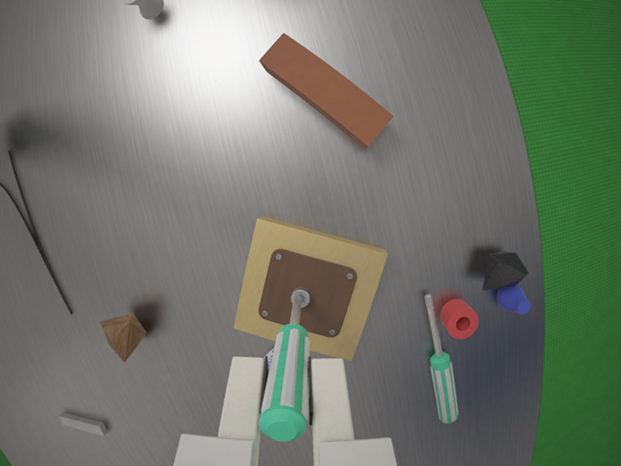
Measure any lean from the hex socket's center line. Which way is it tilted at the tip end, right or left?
left

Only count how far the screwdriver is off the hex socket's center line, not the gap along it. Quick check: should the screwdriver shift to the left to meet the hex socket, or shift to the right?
It should shift to the right.

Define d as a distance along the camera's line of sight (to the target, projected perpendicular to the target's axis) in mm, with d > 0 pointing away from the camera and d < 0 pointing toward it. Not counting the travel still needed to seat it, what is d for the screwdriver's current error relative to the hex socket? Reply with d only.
-2

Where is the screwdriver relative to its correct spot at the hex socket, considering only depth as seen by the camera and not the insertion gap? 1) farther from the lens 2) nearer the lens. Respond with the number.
2
